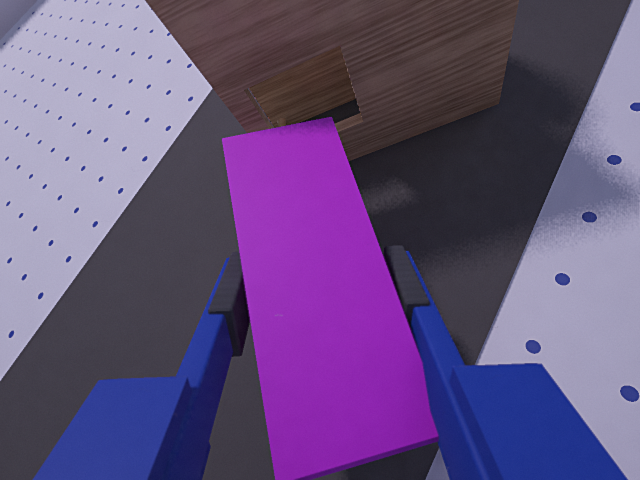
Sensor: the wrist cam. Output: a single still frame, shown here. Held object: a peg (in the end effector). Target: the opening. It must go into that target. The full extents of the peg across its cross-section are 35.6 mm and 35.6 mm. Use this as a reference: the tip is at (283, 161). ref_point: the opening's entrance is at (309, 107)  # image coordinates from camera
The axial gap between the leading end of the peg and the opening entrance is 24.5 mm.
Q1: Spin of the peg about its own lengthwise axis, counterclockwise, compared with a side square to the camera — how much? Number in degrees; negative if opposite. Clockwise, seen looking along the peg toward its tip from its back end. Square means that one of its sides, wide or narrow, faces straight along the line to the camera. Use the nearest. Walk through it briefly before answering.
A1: Across its tip, its midline runs from (238, 171) to (327, 152)
Square to the camera, that would run from (238, 172) to (327, 150)
So it's rolled about 3° clockwise
=> -3

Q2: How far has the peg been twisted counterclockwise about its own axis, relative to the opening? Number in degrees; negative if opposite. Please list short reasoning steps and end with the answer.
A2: Across its tip, its midline runs from (238, 171) to (327, 152)
Matched to the opening, that would run from (243, 179) to (325, 143)
So it's rolled about 18° clockwise
=> -18

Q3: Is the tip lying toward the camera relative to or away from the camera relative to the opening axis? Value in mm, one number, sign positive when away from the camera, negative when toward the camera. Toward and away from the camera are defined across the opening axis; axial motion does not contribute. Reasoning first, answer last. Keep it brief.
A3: Tip at (283, 161), opening at (309, 107)
Gap along the axis ≈ 24.5 mm
Pushed straight in, it lands at (274, 115)
Its miss has a component of 0.5 px away from the camera
Scale that way ≈ 2.02 px/mm
Offset = 0.5 / 2.02 = 0.2 mm
=> 0.2

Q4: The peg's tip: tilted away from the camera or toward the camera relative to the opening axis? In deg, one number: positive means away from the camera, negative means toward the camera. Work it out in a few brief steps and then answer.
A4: If it were straight, the peg would be seen about 49° from end-on
It's seen about 50° from end-on
Its back end leans 50 - 49 = 1° away from the camera, so its tip points toward the camera
=> -1

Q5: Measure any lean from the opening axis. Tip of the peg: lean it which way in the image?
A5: Right

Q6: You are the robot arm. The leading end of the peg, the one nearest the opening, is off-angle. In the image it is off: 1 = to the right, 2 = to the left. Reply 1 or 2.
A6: 2

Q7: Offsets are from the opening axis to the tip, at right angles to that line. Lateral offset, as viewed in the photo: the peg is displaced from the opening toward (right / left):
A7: Left

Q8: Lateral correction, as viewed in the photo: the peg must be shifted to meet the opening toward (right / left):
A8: Right

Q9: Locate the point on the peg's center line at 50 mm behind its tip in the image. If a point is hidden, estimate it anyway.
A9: (315, 288)

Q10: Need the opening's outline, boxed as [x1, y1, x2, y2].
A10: [243, 45, 363, 153]

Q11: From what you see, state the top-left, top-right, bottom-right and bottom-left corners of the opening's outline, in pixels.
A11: (243, 90), (340, 45), (363, 121), (285, 153)

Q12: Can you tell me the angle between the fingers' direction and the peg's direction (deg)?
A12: 36 degrees

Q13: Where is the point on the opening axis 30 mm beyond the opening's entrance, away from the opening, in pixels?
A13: (323, 164)

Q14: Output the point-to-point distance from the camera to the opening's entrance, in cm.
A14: 14.3 cm
